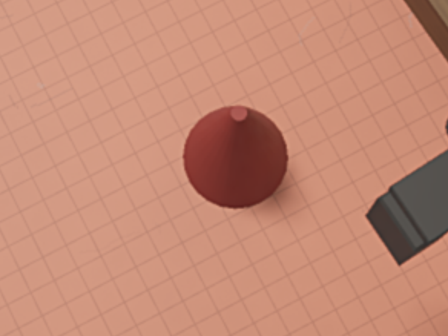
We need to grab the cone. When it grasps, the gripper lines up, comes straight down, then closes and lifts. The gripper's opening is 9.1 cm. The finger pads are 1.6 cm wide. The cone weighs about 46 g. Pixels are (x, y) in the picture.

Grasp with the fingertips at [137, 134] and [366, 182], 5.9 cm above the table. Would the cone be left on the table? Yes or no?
Yes
